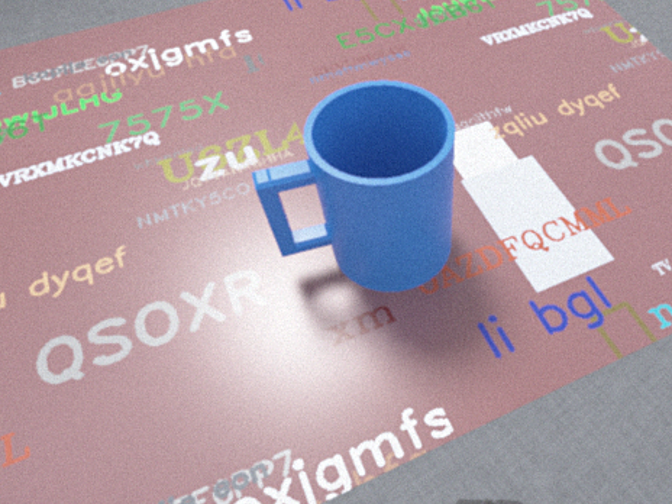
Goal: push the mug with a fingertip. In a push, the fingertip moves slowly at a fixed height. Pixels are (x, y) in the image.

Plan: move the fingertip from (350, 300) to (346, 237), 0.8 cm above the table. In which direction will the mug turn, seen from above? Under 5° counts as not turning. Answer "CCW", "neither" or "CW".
CW
